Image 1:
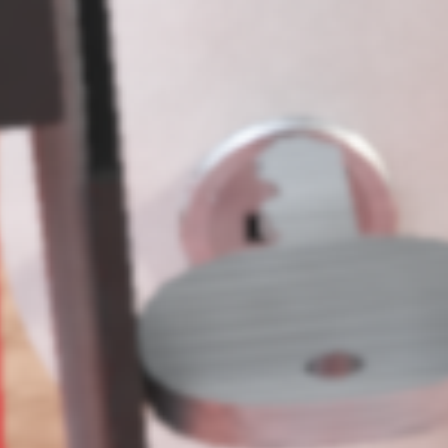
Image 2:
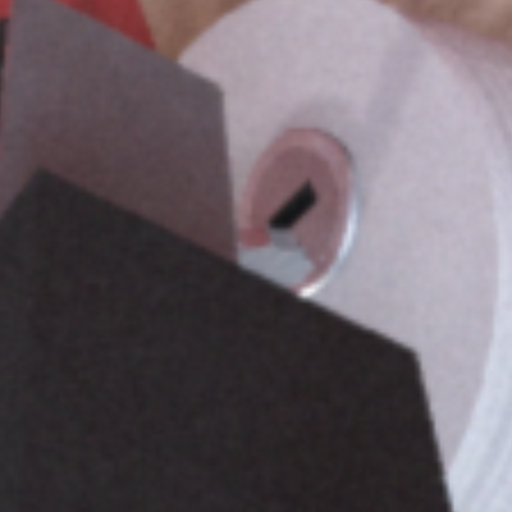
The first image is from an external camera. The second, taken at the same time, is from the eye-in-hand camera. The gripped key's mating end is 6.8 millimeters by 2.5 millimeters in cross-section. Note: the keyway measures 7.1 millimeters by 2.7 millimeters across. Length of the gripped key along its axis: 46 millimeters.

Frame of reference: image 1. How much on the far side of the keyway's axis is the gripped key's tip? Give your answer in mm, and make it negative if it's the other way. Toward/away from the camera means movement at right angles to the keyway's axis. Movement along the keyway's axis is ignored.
-6.6

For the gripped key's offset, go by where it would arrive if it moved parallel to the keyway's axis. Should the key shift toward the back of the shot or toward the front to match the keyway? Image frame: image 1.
Toward the back

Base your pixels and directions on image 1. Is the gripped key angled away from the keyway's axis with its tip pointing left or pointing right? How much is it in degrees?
0 degrees

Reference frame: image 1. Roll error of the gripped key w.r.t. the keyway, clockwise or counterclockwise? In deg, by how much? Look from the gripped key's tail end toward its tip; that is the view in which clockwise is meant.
counterclockwise, 4 degrees
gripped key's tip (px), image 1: [293, 153]
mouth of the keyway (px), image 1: [289, 226]
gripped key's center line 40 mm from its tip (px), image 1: [334, 381]
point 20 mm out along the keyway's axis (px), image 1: [308, 335]
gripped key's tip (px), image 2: [302, 265]
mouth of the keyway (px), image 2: [292, 210]
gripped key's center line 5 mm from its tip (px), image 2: [263, 257]
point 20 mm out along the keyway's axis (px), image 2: [133, 174]
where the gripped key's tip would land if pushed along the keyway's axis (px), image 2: [315, 268]
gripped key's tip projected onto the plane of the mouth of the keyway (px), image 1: [291, 144]
